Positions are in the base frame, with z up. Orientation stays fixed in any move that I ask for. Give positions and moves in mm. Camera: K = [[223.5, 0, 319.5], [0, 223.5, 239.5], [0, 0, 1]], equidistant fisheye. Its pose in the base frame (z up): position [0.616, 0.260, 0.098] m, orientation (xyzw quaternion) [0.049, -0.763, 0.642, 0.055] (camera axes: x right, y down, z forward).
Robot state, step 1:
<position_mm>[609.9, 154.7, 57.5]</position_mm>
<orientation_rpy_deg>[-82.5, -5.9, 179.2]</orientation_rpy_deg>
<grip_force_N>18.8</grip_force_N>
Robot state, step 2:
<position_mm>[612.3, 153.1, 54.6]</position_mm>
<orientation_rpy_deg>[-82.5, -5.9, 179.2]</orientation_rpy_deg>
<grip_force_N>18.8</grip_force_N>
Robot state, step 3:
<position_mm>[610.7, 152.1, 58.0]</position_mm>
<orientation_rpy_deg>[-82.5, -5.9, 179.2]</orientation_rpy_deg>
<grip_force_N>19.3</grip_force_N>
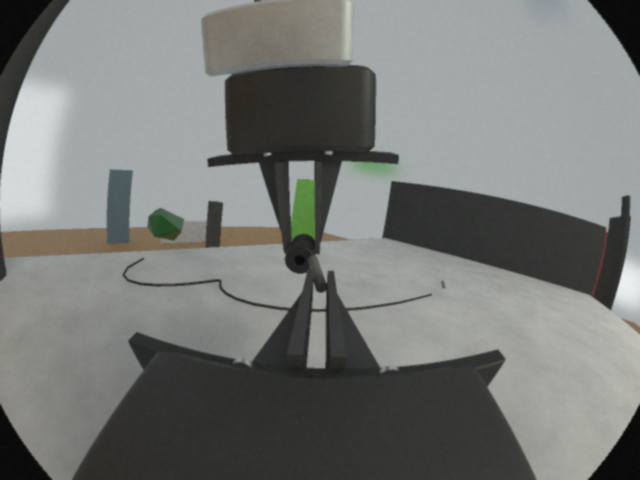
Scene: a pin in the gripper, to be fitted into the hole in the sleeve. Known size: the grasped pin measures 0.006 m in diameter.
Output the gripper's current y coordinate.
152.1
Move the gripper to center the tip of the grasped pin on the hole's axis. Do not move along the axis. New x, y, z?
[618.7, 151.7, 55.1]
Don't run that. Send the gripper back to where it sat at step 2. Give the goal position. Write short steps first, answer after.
Now at [610.7, 152.1, 58.0]
Move by [1.6, 1.0, -3.4]
x: 610.7 + 1.6 = 612.3
y: 152.1 + 1.0 = 153.1
z: 58.0 - 3.4 = 54.6
Answer: [612.3, 153.1, 54.6]
